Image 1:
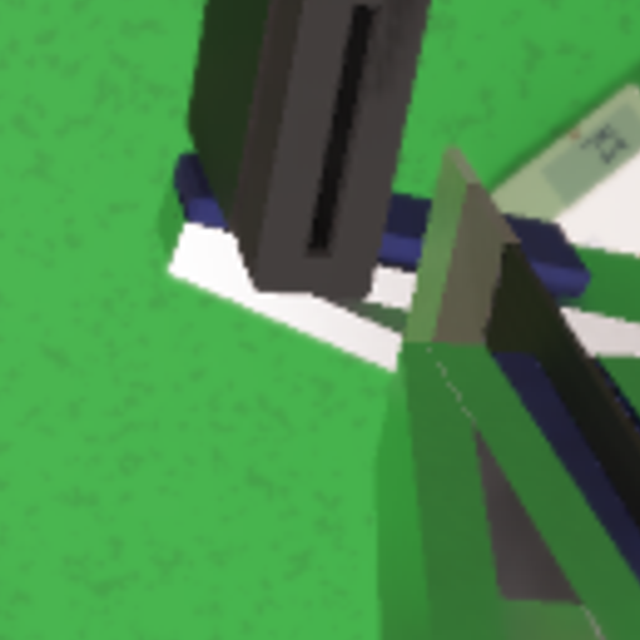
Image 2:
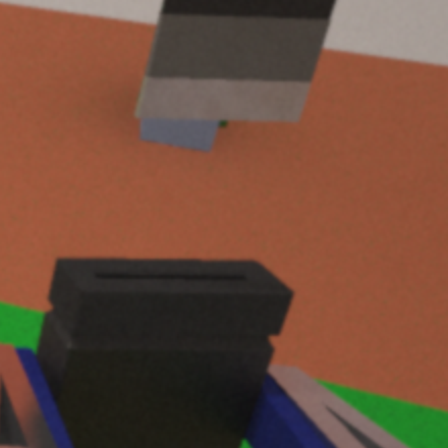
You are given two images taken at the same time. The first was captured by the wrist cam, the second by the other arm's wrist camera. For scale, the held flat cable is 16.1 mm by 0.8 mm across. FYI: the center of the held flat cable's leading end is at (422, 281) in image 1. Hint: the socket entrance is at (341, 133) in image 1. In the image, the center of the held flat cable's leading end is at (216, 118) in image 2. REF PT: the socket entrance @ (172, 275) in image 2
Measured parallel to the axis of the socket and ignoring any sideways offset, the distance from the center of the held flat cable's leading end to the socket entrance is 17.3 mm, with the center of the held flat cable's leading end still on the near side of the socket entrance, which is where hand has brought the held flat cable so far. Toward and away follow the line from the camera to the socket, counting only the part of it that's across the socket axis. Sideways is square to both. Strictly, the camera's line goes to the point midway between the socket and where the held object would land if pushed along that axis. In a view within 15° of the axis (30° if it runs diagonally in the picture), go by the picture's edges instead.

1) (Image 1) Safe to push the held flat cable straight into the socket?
Yes. It's lined up and straight, so guide it straight in.
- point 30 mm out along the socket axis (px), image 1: (496, 415)
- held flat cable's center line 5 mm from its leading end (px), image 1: (449, 331)
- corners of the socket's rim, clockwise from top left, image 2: (93, 271), (245, 273), (251, 278), (98, 277)
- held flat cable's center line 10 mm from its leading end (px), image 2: (245, 16)
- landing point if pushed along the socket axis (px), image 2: (172, 275)
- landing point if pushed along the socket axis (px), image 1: (341, 133)
